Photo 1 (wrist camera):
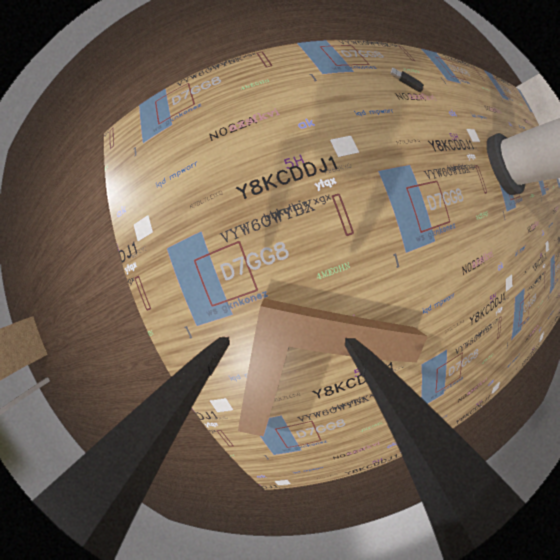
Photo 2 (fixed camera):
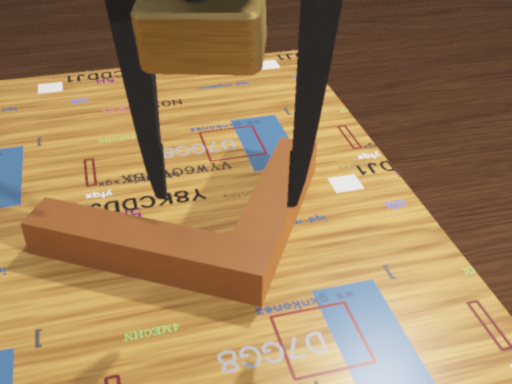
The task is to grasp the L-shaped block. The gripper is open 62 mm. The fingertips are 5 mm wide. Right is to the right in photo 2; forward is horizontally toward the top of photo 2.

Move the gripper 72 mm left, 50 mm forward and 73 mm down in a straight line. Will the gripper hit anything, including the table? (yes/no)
yes
